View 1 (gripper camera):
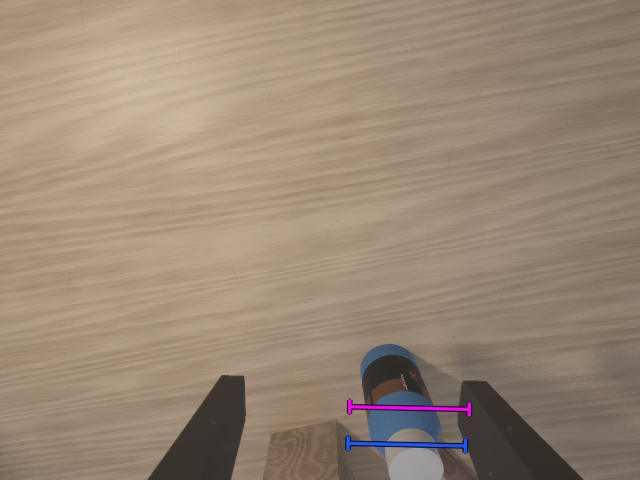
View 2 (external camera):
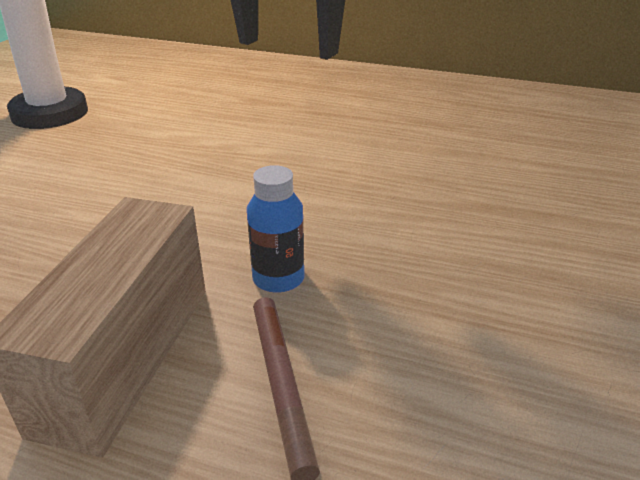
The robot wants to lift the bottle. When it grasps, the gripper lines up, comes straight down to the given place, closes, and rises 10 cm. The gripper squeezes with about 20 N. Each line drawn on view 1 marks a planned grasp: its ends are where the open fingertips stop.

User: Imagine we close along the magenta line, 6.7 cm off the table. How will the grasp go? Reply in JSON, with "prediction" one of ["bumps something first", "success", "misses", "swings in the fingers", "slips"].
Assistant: {"prediction": "slips"}
